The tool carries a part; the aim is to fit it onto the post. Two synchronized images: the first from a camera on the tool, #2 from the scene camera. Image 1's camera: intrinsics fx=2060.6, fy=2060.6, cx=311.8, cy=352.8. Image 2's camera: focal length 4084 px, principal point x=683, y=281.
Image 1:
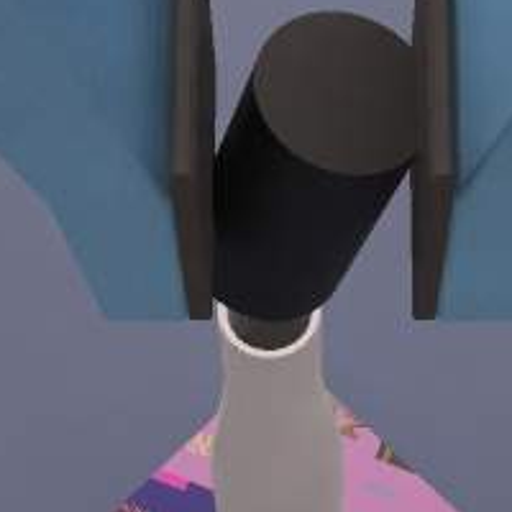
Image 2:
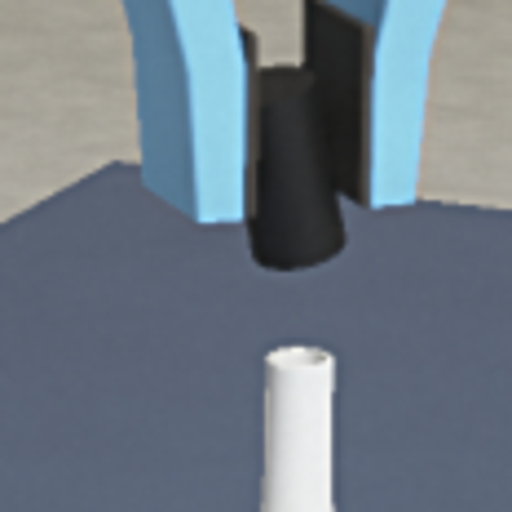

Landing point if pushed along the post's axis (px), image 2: x=297, y=356
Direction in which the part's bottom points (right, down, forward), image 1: [-0.25, 0.40, 0.88]
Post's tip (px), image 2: x=299, y=357
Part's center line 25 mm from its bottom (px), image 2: x=269, y=99
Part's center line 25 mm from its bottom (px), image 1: x=337, y=106
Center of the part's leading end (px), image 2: x=300, y=249
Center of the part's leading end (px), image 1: x=265, y=248
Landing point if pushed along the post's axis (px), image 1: x=269, y=317
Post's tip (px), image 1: x=269, y=310

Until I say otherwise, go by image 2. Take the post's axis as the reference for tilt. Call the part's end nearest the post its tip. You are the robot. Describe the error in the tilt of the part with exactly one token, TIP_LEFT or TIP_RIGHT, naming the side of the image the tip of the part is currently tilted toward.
TIP_RIGHT

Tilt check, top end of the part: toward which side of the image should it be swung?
Right
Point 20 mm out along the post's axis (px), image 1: x=264, y=227

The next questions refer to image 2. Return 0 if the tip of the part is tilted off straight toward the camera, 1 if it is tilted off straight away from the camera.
1

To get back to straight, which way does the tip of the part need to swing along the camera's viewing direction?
Toward the camera

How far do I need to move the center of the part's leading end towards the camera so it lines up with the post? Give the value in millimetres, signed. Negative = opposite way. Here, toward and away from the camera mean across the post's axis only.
0.6
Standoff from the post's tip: 17.0 mm
